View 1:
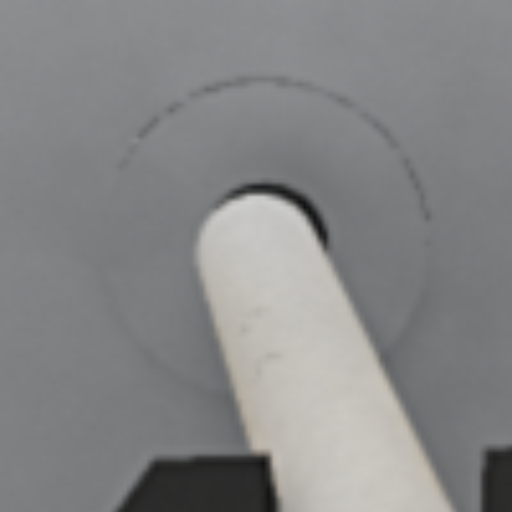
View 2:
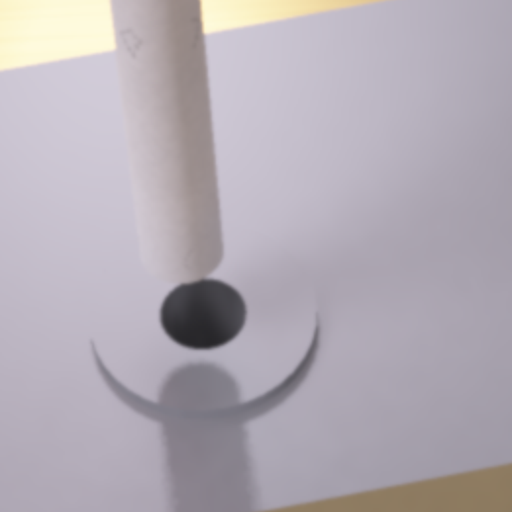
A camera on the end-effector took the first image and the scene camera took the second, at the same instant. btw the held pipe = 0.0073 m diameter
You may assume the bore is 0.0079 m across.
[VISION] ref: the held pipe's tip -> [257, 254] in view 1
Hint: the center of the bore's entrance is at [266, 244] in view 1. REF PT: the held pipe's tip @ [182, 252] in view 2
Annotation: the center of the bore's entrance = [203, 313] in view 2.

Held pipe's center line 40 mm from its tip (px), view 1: [326, 431]
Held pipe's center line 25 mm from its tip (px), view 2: [159, 41]
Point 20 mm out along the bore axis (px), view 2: [190, 180]
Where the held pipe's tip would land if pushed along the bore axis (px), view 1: [265, 223]
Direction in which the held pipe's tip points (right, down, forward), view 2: [0.05, 0.62, 0.78]
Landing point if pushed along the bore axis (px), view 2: [188, 316]
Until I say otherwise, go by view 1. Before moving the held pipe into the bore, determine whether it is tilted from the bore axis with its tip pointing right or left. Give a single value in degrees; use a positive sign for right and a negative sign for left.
-7
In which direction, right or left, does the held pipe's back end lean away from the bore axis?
Right
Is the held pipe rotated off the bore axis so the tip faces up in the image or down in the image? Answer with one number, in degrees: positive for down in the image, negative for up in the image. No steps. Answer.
-1
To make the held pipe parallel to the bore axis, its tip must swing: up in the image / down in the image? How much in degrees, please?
Down, 1 degree
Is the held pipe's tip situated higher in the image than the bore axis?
Yes
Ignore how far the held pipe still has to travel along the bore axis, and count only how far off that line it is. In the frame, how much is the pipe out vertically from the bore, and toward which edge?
1 mm, toward the top edge
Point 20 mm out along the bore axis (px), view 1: [249, 312]
